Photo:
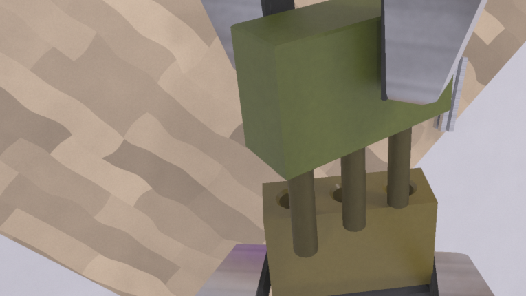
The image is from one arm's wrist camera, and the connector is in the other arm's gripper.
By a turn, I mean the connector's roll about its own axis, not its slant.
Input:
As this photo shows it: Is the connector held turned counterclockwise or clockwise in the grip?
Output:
clockwise
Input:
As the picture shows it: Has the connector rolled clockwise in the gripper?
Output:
yes
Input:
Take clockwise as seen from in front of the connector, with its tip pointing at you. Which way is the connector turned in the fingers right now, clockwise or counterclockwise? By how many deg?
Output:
28 deg counterclockwise
